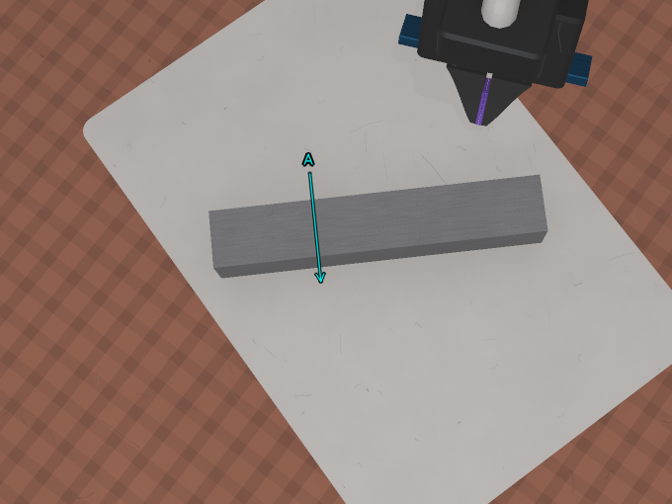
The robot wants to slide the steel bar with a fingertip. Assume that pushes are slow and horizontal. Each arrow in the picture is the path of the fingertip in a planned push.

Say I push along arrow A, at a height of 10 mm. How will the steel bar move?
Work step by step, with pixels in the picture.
The push goes from [309, 173] to [320, 281].
In the picture, it goes mostly down.
The center of mass is at [378, 227].
The push's line passes left of the center of mass.
Pushing down, left of the center of mass, turns it counterclockwise.
Answer: It slides, and turns counterclockwise by about 30° (seen from above).
